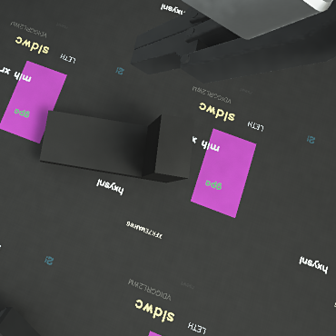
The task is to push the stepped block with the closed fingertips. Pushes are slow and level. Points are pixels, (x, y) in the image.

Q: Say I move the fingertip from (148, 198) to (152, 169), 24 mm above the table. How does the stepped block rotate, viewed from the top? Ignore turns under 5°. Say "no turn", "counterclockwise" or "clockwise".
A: counterclockwise
